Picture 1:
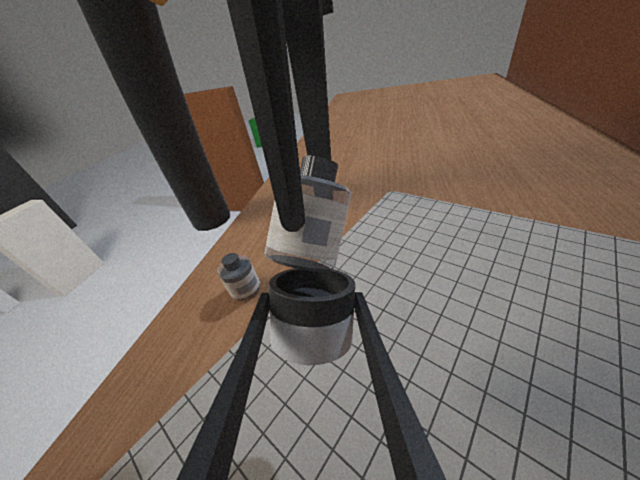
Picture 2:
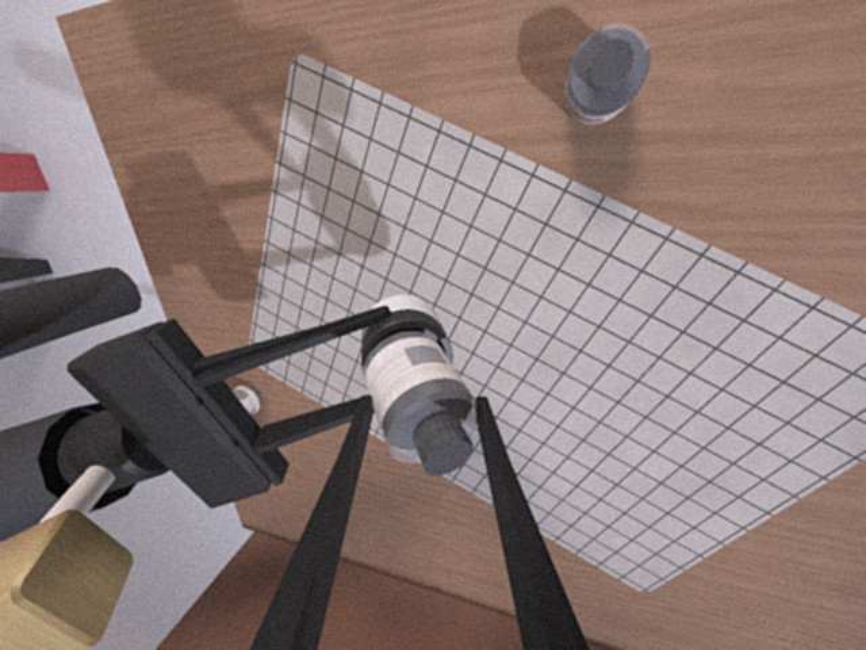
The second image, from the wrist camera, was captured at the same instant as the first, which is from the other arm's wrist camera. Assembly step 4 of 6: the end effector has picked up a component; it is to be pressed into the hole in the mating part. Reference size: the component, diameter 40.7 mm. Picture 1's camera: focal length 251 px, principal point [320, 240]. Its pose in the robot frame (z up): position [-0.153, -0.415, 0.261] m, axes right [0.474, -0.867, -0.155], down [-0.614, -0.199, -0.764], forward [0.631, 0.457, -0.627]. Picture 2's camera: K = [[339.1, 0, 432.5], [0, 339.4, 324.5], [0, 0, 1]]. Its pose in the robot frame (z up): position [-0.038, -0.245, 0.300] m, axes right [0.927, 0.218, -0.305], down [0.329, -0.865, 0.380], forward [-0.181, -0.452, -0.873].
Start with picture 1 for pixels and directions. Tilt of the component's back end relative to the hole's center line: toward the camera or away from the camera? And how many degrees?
8° away

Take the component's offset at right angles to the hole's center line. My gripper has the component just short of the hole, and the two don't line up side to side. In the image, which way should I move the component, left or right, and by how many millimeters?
Right, 7 mm

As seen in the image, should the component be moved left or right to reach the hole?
Right
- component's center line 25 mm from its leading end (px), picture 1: [308, 219]
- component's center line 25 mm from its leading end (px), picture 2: [419, 397]
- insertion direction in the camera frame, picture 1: [-0.02, 0.97, 0.23]
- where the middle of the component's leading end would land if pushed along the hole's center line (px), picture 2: [400, 352]

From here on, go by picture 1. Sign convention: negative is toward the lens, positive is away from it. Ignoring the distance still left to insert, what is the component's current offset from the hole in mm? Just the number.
-1

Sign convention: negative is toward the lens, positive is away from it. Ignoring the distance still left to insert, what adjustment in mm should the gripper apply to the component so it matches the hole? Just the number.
1
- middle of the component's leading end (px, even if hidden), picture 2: [402, 363]

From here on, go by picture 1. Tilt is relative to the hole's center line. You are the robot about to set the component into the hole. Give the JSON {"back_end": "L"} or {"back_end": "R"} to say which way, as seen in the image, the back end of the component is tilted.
{"back_end": "R"}

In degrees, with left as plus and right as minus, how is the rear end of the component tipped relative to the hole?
-11°
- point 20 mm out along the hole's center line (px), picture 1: [313, 247]
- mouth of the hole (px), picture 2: [408, 362]
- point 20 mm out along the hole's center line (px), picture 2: [412, 383]
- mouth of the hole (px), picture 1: [312, 280]
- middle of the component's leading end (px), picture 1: [299, 262]
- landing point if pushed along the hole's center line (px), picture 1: [299, 281]
